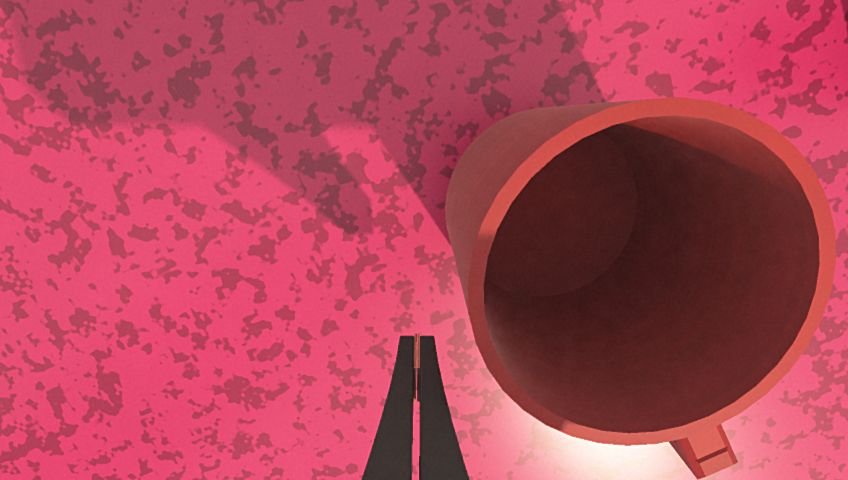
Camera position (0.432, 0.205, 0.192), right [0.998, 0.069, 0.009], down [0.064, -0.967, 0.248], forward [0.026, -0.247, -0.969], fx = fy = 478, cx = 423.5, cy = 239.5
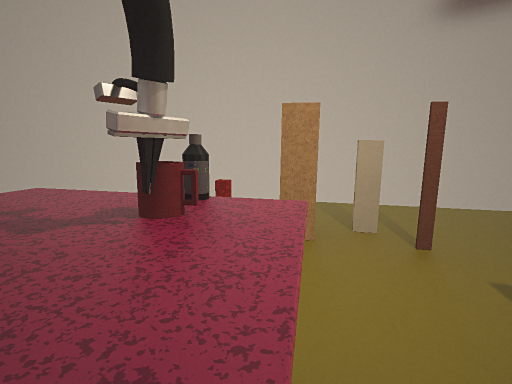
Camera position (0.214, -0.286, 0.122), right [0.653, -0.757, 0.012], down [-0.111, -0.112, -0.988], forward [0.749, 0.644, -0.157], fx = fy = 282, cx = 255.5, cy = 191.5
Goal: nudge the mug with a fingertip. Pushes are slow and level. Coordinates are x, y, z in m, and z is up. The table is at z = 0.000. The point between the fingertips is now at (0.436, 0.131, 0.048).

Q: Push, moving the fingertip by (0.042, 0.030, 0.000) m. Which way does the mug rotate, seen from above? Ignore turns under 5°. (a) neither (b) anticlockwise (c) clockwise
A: a
